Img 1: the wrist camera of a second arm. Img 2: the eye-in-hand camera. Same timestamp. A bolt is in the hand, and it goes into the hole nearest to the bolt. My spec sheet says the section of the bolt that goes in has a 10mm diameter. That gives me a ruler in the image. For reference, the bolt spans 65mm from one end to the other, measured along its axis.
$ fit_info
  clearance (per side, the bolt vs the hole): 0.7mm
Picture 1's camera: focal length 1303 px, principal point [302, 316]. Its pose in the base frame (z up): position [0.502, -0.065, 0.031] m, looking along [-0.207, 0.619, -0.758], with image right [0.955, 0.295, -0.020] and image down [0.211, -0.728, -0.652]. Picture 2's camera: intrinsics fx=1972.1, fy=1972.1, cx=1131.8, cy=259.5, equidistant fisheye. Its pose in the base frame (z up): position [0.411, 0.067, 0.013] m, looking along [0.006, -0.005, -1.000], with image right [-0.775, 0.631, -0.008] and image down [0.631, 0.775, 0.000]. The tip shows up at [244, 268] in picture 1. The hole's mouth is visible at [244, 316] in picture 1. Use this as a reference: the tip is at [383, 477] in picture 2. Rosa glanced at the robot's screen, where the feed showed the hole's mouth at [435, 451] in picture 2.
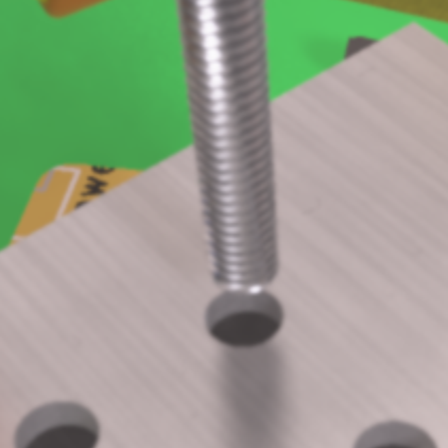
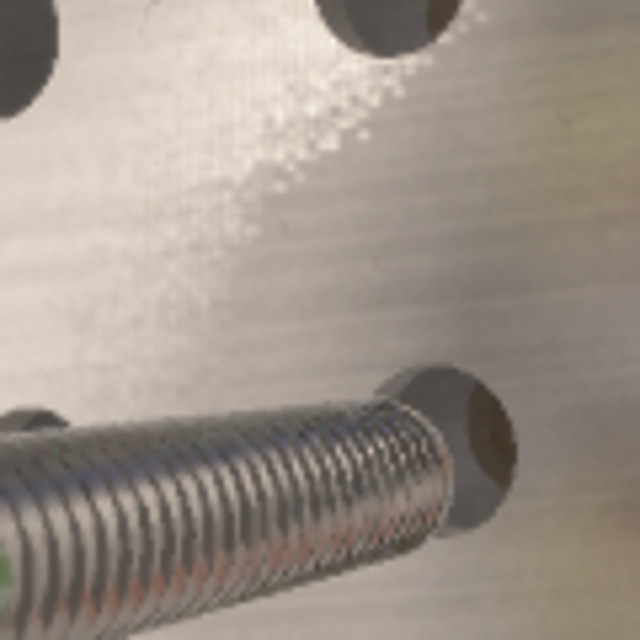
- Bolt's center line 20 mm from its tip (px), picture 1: [234, 165]
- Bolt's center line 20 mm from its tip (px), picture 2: [230, 507]
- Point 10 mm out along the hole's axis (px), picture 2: [378, 466]
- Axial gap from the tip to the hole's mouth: 9.5 mm
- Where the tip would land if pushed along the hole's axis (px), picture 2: [437, 462]
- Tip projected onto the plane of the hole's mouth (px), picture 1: [247, 313]

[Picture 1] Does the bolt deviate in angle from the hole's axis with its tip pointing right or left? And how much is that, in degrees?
0 deg

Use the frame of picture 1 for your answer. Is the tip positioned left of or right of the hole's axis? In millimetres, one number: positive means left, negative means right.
-0.5

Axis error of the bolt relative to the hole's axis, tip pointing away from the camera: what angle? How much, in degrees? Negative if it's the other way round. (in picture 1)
2

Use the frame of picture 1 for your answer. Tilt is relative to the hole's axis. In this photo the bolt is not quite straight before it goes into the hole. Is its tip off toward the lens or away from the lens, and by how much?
Away from the lens, 2°

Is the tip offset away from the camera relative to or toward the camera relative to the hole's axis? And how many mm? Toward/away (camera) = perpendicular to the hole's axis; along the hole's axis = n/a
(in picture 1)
0.5 mm away

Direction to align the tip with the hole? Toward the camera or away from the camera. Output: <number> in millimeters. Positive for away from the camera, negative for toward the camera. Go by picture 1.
-0.5
